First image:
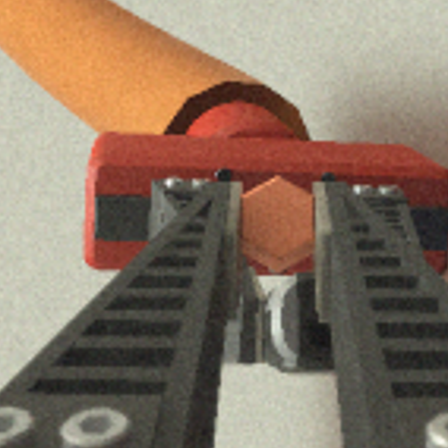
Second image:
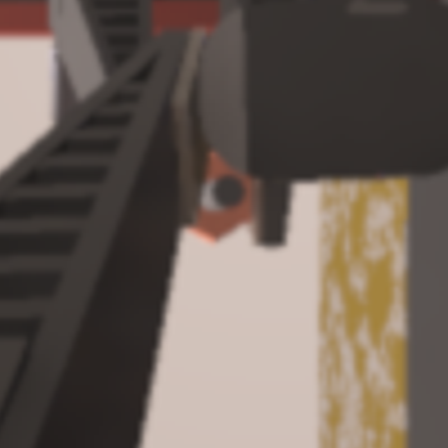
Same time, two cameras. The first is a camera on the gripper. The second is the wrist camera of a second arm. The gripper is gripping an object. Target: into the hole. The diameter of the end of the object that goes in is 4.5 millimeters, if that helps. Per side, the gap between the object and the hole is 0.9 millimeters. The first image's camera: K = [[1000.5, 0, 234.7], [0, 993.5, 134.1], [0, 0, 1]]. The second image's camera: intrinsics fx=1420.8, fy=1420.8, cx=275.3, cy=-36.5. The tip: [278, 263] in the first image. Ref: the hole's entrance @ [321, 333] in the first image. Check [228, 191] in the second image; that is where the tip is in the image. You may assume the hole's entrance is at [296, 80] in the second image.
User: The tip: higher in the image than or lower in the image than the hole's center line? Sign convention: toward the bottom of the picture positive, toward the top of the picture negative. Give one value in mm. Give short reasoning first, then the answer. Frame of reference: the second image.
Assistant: Tip at [228, 191], hole at [296, 80]
Gap along the axis ≈ 2.3 mm
Pushed straight in, it lands at [227, 191]
Its miss has a component of 110.6 px toward the bottom of the picture
Scale that way ≈ 7.67 px/mm
Offset = 110.6 / 7.67 = 14.4 mm
So: 14.4

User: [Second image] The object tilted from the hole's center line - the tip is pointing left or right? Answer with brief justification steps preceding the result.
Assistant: Tip at [228, 191]
30 mm back along its center line: [214, 196]
If it were straight, that would be at [244, 192]
The difference has a component of 29.8 px left
At about 6.52 px/mm, that's 29.8 / 6.52 = 4.6 mm
Its rear end leans asin(4.6 / 30) = 9° that way, so its tip points right
So: Right

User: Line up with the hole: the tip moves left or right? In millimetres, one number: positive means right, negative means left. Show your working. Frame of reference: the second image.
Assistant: Tip at [228, 191], hole at [296, 80]
Gap along the axis ≈ 2.3 mm
Pushed straight in, it lands at [227, 191]
Its miss has a component of 69.5 px left
Scale that way ≈ 7.61 px/mm
Offset = 69.5 / 7.61 = 9.1 mm
So: 9.1

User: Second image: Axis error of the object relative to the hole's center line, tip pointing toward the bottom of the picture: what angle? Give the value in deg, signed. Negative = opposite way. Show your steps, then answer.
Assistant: Tip at [228, 191]
30 mm back along its center line: [214, 196]
If it were straight, that would be at [244, 192]
The difference has a component of 3.8 px toward the bottom of the picture
At about 6.63 px/mm, that's 3.8 / 6.63 = 0.6 mm
Its rear end leans asin(0.6 / 30) = 1° that way, so its tip points toward the top of the picture
So: -1
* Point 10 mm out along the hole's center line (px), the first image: [331, 329]
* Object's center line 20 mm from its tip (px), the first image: [278, 246]
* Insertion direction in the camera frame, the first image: [-0.11, 0.27, 0.96]
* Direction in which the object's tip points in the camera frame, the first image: [0.04, 0.29, 0.96]
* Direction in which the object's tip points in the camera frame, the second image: [0.10, -0.18, -0.98]
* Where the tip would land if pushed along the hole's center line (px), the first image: [276, 265]
